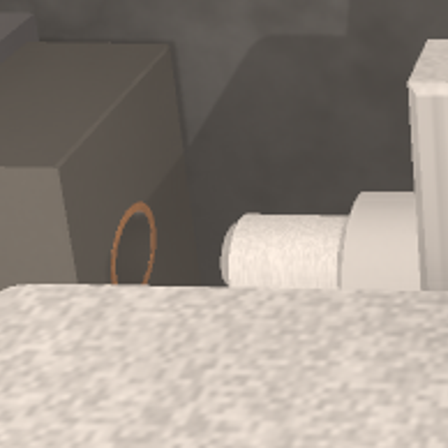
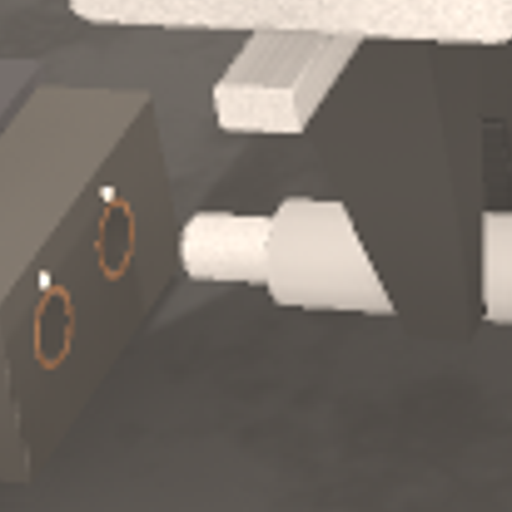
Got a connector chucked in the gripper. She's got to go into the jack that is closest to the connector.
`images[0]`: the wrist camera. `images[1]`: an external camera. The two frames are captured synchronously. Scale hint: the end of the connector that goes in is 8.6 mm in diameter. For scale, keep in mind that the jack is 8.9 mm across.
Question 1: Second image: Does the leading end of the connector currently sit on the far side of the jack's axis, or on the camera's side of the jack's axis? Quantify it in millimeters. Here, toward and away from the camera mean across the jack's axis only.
far side, 0.1 mm
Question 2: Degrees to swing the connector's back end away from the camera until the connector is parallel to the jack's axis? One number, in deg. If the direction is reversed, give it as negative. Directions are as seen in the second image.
0
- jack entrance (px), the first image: [134, 252]
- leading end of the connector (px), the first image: [231, 254]
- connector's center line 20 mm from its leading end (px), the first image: [414, 257]
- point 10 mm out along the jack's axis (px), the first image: [225, 254]
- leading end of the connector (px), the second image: [189, 244]
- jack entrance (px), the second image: [115, 238]
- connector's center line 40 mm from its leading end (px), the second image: [474, 265]
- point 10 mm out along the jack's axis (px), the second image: [184, 243]
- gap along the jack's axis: 10.6 mm
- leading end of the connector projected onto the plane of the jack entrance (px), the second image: [115, 239]
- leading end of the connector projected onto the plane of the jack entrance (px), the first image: [134, 252]
